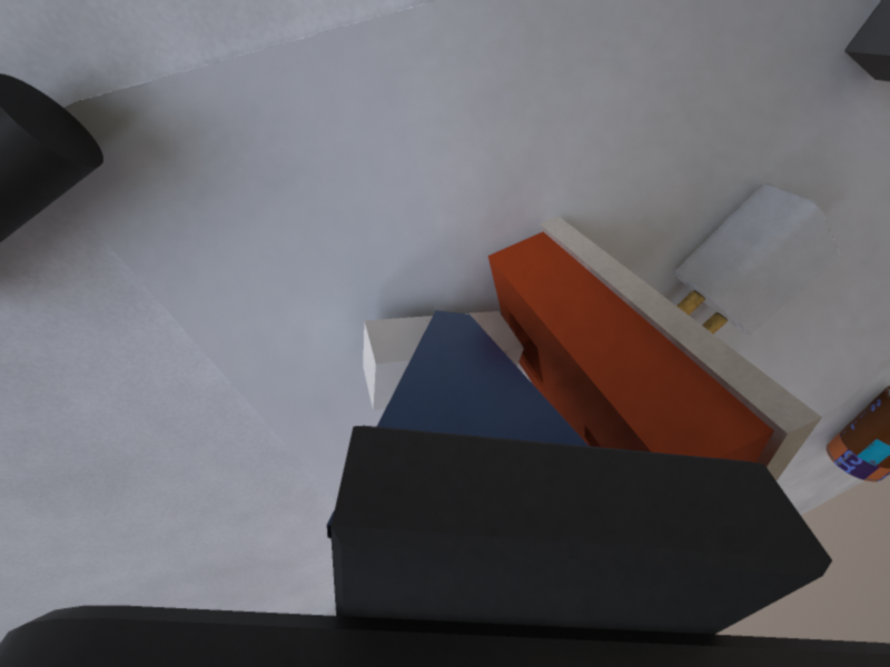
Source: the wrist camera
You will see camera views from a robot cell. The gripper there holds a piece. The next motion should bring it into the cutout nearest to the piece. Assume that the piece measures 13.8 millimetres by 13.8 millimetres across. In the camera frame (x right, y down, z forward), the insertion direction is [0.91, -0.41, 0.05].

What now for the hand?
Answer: Tilt the piece's rear end 16.1° down in the image and 19.0° away from the camera, pivoting on its tip. Move the piece 2 mm down in the image and 1 mm towards the camera. Then push it straight in.
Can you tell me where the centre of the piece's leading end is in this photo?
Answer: (503, 350)
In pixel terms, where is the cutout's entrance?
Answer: (525, 348)
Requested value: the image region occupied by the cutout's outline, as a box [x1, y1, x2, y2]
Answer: [507, 309, 543, 387]
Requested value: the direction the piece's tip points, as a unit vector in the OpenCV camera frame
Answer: [0.94, -0.08, 0.33]
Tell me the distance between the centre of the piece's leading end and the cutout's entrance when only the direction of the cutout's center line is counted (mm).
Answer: 5
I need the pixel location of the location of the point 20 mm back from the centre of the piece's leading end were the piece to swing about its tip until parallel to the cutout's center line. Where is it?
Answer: (428, 384)
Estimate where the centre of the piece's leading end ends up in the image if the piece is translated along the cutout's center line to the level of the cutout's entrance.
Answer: (521, 342)
